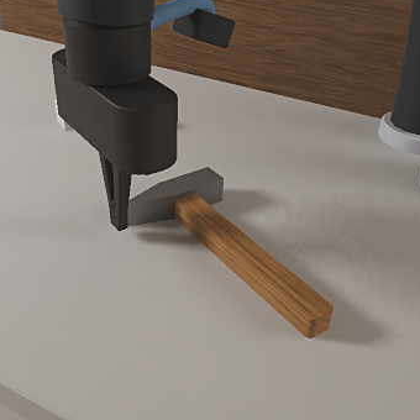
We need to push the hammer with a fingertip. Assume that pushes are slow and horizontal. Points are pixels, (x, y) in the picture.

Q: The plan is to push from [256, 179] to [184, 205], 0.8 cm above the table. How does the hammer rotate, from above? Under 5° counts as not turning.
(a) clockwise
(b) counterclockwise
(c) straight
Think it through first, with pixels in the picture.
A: In the picture, it goes mostly left.
The center of mass is at [186, 201].
The push's line passes through the center of mass.
Pushing left, through the center of mass, slides it with almost no turn.
Answer: c
